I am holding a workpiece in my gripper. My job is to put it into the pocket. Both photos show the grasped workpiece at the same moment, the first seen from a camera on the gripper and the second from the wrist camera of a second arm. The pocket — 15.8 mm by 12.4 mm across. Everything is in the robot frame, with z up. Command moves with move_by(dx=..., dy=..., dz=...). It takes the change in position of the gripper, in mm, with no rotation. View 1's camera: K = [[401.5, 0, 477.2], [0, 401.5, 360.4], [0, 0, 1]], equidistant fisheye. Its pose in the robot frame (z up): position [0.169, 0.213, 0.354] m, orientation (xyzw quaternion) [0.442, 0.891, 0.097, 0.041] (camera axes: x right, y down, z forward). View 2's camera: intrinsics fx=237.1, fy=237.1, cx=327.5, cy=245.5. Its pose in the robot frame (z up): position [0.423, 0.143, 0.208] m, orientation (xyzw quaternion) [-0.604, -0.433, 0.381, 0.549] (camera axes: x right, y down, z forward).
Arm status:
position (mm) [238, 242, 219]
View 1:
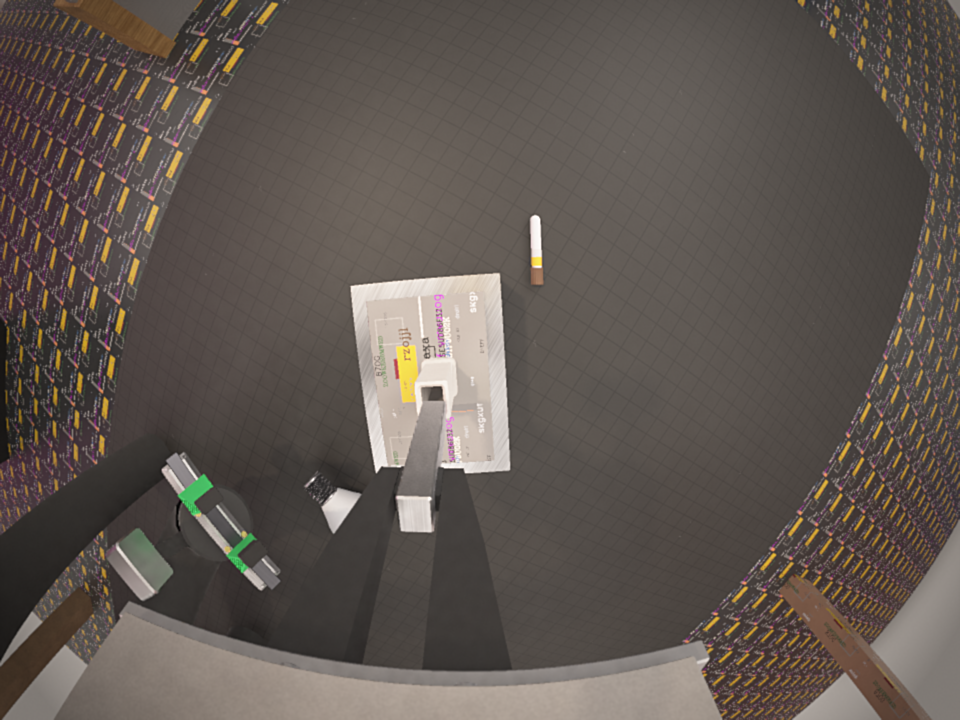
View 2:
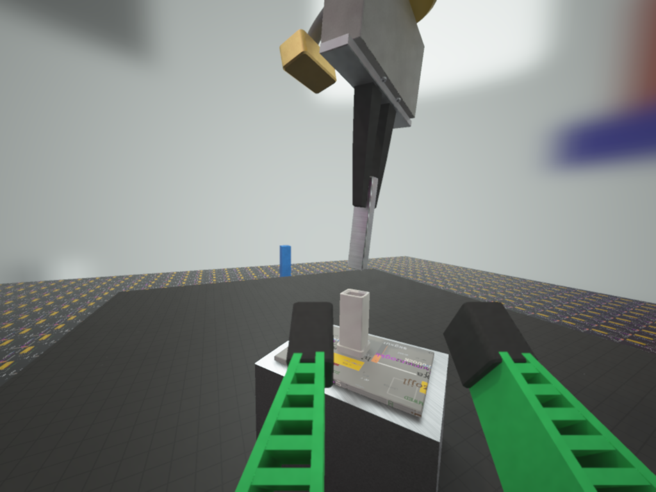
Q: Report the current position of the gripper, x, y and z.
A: [238, 242, 219]
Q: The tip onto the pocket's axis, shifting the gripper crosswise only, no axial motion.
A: move_by(dx=2, dy=-2, dz=0)
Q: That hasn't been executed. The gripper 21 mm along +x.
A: move_by(dx=21, dy=0, dz=0)
